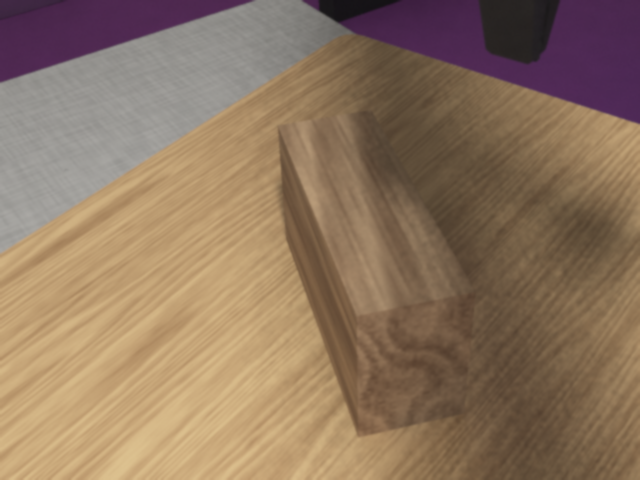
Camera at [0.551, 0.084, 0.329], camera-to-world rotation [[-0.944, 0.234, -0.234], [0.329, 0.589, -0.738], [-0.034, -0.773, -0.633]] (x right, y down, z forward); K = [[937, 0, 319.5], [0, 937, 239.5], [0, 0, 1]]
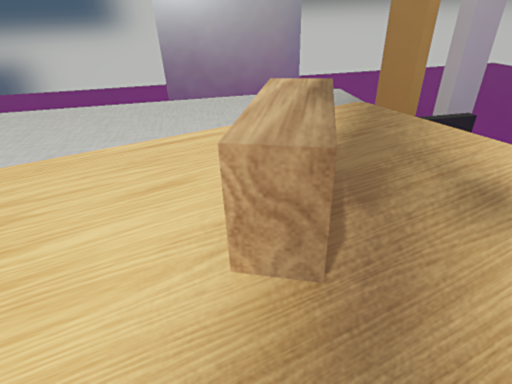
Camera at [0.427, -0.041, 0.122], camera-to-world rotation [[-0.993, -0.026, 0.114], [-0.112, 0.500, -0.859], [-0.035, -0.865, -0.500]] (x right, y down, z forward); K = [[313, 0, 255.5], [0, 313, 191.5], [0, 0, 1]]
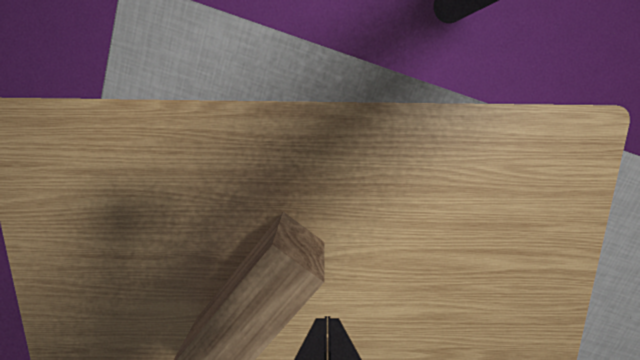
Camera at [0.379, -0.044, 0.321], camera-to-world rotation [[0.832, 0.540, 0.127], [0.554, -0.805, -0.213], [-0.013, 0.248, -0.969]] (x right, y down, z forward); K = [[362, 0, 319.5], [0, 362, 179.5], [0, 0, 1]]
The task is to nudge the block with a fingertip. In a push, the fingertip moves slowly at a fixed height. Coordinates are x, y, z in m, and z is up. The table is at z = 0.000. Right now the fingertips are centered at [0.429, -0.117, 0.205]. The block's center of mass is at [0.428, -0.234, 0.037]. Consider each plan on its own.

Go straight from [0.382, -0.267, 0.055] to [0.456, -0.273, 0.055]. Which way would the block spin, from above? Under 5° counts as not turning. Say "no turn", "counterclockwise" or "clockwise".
counterclockwise

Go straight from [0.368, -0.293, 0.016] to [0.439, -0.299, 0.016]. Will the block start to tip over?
No

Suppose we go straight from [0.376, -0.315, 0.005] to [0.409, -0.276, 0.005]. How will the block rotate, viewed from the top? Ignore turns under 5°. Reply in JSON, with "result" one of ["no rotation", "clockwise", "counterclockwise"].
{"result": "counterclockwise"}

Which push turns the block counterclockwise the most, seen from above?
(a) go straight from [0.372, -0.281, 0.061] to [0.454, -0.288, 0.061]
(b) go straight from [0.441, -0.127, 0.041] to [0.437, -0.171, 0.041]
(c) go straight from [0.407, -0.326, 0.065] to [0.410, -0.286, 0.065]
(a)

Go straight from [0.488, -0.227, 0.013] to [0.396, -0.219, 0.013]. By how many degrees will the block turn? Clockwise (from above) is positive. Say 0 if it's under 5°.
-40

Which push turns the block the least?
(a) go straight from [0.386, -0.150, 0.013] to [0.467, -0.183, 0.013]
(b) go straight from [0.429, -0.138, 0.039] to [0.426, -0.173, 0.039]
(b)

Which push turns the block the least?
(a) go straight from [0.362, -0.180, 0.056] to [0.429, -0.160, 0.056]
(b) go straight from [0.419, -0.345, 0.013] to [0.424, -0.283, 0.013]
(b)

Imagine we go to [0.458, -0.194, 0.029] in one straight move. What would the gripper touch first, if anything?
The block
